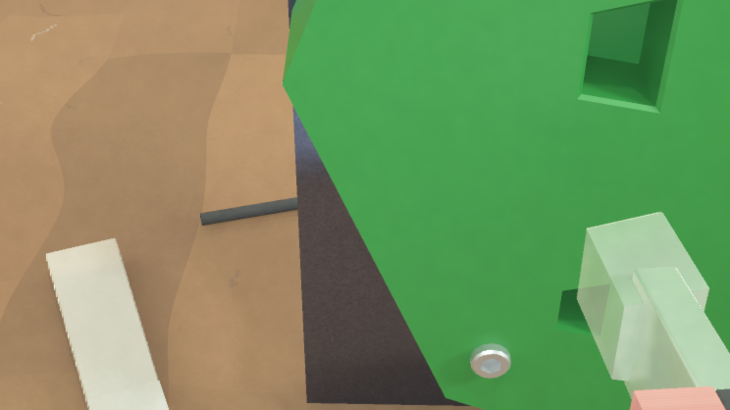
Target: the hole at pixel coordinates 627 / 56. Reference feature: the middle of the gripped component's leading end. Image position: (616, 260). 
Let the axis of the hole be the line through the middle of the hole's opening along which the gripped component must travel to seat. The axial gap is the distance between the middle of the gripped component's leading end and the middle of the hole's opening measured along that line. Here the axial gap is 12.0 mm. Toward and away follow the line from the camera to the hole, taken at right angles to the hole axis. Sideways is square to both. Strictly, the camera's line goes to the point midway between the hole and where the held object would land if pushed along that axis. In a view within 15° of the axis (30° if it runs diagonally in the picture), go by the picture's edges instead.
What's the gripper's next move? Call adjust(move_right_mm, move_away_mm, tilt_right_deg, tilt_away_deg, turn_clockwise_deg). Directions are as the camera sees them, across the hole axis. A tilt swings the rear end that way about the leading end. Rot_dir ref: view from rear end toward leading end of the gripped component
adjust(6.0, -11.8, -7, 2, 0)
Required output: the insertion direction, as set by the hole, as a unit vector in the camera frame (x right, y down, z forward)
[0.08, -0.64, 0.76]
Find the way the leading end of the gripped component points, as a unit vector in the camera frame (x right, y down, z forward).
[-0.01, -0.58, 0.82]
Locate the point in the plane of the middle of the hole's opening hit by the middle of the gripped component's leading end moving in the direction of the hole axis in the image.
(594, 181)
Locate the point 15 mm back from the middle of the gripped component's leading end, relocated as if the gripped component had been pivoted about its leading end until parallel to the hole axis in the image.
(650, 382)
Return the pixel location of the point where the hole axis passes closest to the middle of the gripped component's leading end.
(655, 129)
